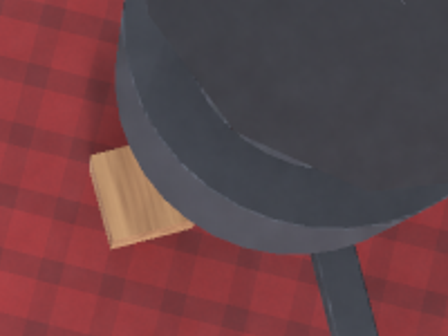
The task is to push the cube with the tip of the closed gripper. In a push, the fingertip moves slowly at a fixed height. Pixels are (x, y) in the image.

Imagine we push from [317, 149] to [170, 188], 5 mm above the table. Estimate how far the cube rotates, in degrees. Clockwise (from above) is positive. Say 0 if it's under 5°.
0
